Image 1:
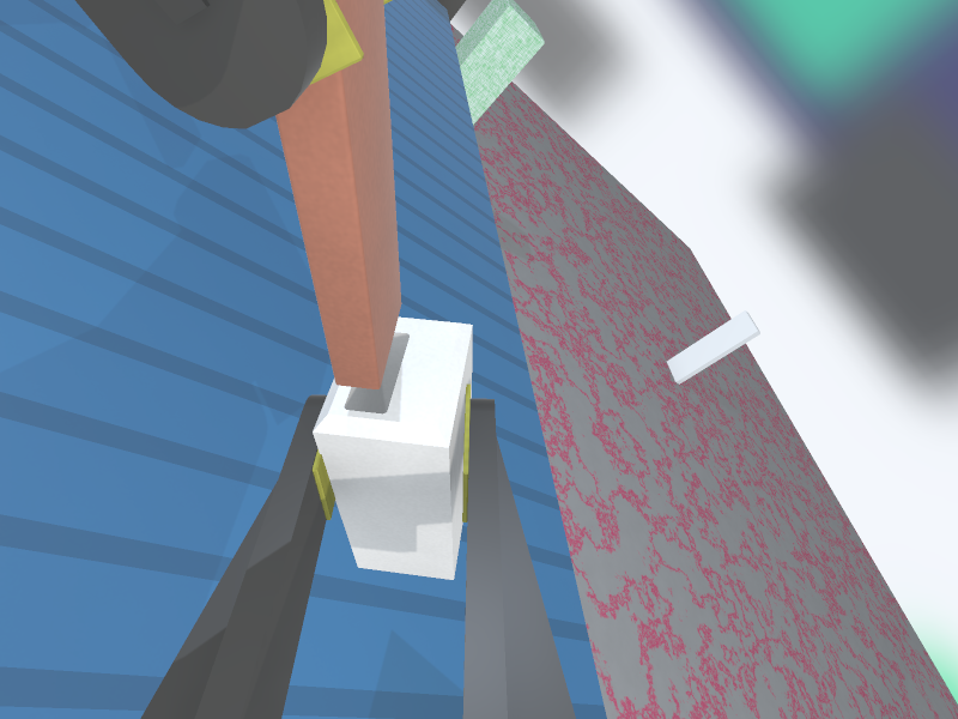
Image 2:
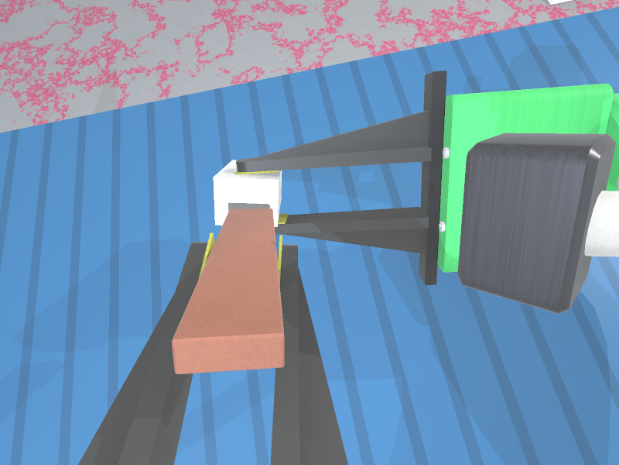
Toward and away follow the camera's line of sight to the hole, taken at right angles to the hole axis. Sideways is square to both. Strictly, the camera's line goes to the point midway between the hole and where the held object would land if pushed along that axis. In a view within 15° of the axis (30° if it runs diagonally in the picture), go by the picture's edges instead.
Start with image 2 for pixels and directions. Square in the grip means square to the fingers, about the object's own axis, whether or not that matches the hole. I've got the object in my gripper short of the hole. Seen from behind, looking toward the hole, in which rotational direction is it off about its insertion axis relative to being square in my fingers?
Counter-clockwise

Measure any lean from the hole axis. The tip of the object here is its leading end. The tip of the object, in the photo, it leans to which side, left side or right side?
left

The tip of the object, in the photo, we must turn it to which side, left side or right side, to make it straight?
right

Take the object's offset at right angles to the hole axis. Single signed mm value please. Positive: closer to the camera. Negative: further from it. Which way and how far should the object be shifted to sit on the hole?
-1

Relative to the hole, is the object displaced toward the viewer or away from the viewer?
Toward the viewer

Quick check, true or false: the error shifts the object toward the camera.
True

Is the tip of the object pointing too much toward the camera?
No

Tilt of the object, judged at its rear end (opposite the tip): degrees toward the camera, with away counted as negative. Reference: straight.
4.6°

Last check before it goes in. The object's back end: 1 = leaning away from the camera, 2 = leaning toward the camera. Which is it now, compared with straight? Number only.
2

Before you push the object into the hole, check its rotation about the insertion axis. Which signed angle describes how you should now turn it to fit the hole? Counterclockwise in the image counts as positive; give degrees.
-1.9°

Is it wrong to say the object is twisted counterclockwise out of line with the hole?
No

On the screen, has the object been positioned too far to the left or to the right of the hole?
It has been positioned too far to the right.
